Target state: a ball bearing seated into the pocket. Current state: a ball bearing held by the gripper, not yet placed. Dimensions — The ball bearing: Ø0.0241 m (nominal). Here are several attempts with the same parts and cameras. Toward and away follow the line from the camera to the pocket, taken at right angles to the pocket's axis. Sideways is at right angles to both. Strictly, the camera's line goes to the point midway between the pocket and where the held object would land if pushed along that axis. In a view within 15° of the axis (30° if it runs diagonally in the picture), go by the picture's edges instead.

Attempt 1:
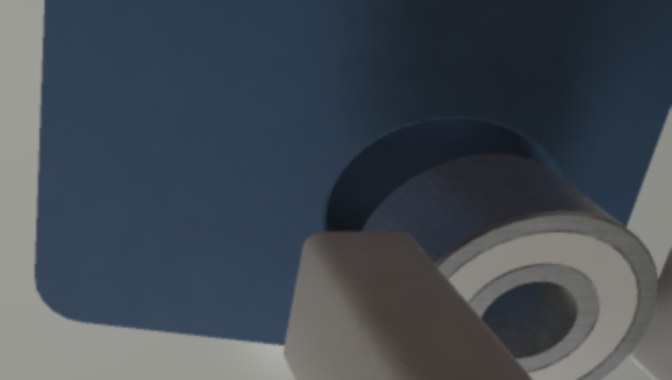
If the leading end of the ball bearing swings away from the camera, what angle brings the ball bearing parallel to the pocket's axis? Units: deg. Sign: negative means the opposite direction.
6
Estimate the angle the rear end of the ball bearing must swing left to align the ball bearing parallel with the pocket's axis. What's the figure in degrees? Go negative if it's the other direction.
8
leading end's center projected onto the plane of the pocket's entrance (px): (442, 216)

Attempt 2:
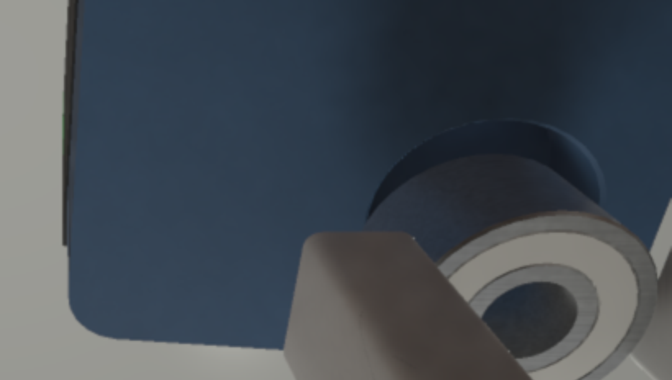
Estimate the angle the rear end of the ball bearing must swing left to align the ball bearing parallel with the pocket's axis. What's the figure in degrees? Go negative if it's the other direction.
5
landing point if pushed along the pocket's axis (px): (437, 215)

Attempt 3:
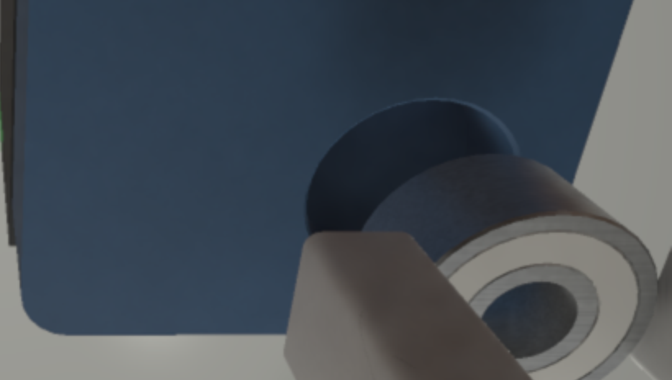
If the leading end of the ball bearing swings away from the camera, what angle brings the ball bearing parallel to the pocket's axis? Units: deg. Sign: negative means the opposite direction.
0
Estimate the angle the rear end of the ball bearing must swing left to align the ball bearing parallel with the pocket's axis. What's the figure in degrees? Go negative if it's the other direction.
0
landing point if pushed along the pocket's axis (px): (412, 195)

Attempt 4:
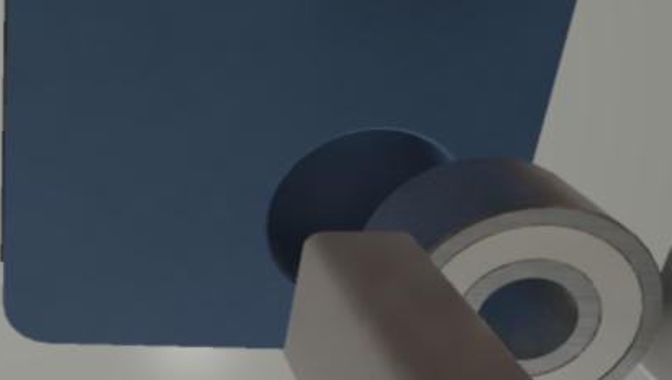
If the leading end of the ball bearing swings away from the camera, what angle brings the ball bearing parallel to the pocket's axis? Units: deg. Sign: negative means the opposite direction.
-4
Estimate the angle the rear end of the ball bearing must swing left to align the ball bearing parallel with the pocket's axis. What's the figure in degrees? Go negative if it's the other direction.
0
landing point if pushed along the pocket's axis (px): (401, 182)
